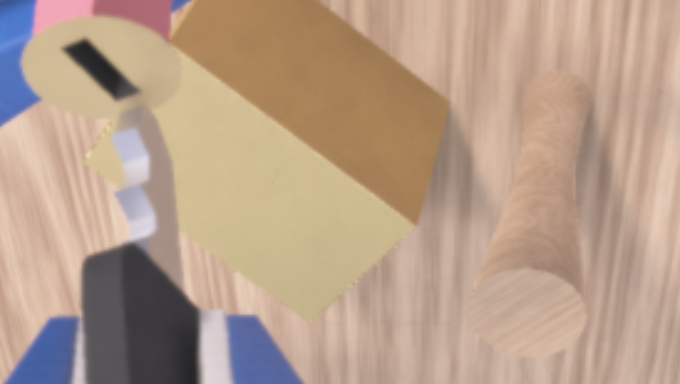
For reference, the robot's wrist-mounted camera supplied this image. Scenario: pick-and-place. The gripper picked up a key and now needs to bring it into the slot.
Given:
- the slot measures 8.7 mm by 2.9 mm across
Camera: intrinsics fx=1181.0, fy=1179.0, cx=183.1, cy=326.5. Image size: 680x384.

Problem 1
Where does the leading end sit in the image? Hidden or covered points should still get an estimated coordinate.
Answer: (138, 115)
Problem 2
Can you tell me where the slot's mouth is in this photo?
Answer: (102, 70)
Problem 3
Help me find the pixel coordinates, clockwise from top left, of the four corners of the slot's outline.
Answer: (59, 47), (86, 36), (142, 92), (116, 101)
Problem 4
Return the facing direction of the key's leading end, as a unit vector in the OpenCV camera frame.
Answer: [-0.09, -0.88, 0.47]
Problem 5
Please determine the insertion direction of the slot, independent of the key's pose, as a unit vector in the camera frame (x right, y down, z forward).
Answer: [0.03, -0.89, 0.45]
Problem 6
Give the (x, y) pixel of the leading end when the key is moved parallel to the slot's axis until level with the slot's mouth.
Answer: (139, 104)
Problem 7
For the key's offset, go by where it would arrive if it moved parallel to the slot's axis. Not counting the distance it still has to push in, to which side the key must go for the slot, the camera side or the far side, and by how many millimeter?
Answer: To the camera side, 4.6 mm.
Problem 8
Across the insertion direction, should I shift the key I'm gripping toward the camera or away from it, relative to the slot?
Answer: I should shift it toward the camera.
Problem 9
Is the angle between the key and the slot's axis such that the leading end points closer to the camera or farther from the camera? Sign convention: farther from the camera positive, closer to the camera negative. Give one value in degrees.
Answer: 2
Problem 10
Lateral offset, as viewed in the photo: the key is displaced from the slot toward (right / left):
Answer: Right
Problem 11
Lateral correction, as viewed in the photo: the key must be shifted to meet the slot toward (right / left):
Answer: Left
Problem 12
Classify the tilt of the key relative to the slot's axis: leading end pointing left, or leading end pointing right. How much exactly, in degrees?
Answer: Left, 6°
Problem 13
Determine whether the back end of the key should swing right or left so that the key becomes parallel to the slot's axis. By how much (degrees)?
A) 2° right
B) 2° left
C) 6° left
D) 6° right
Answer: C
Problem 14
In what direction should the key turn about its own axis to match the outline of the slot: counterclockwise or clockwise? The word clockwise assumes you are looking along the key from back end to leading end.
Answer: Counterclockwise
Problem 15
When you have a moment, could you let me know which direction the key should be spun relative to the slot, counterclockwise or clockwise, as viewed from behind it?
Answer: Counterclockwise
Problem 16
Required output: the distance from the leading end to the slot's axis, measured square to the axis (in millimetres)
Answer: 5.8 mm
